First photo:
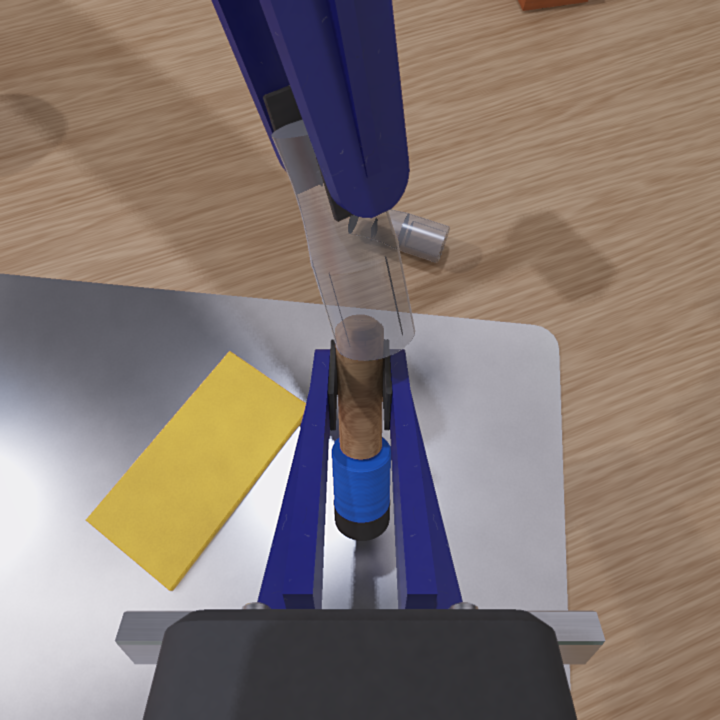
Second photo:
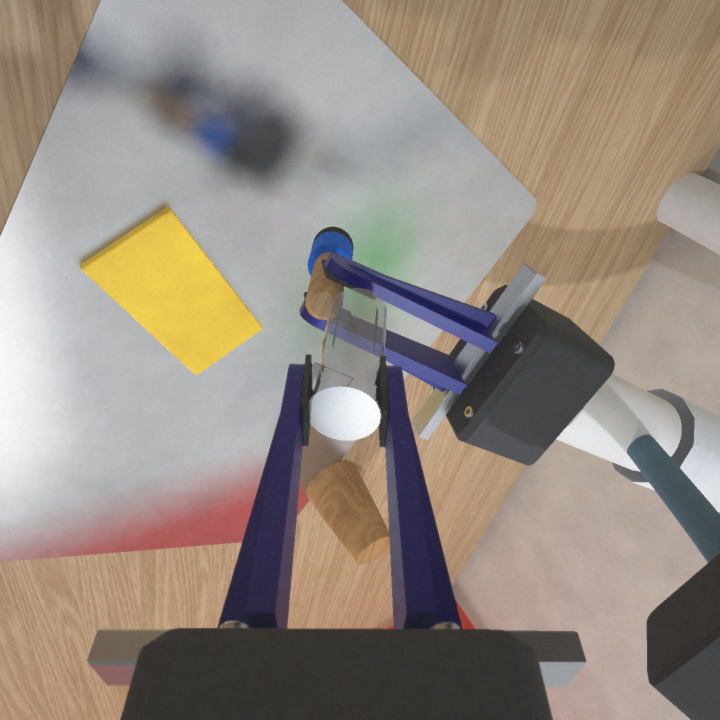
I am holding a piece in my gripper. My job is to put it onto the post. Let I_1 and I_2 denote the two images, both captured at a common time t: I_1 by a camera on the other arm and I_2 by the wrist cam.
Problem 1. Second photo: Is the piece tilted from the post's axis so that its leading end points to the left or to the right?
Right
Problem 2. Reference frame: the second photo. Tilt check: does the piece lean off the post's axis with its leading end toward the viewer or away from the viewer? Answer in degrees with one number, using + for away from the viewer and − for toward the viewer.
-12
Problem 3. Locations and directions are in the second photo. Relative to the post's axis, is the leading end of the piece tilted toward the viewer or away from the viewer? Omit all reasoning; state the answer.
Toward
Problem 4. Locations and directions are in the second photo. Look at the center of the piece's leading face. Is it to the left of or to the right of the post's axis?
Right
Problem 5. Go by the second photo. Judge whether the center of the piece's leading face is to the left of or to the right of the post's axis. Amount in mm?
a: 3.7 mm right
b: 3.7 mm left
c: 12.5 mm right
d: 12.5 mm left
c
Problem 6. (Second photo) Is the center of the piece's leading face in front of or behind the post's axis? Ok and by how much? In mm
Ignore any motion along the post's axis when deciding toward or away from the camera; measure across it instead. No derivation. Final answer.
Behind, 1.1 mm
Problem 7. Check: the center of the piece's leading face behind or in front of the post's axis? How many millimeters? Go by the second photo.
Behind, 1.1 mm
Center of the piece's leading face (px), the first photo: (375,337)
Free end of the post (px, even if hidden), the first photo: (359,322)
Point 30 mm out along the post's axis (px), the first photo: (358,214)
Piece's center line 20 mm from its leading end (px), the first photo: (357,266)
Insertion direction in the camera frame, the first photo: [0.01, 0.84, 0.54]
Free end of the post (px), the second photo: (323,304)
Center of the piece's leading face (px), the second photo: (358,312)
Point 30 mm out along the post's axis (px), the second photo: (318,339)
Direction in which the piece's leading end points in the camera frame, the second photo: [0.08, -0.62, 0.78]
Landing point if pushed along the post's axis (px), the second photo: (358,310)
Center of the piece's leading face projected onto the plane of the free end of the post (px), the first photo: (375,344)
